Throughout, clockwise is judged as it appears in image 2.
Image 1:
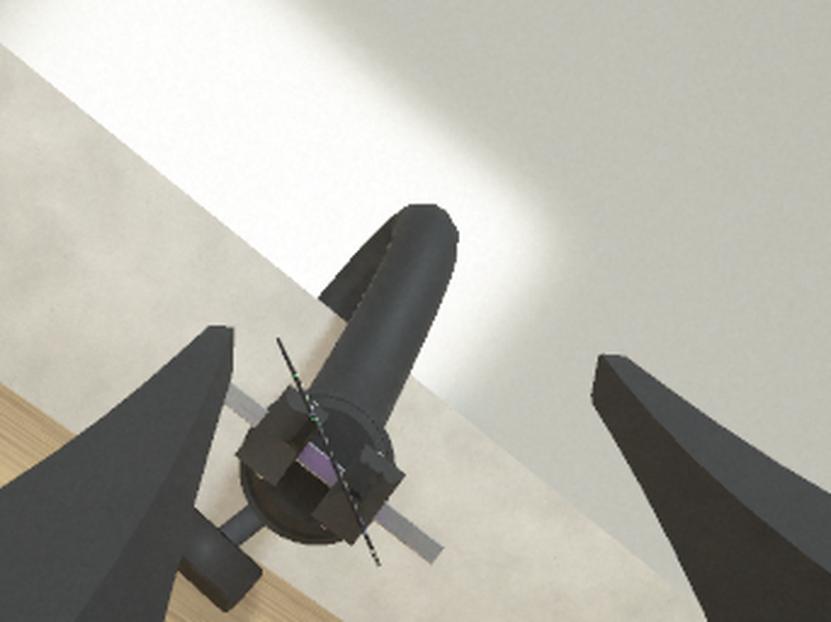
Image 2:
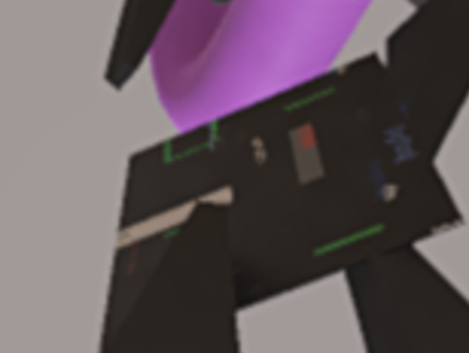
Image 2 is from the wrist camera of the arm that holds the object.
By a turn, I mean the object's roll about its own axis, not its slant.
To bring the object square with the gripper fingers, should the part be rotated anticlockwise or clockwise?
clockwise
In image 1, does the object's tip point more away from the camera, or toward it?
toward
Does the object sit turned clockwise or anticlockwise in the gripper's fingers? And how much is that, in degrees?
28 degrees anticlockwise
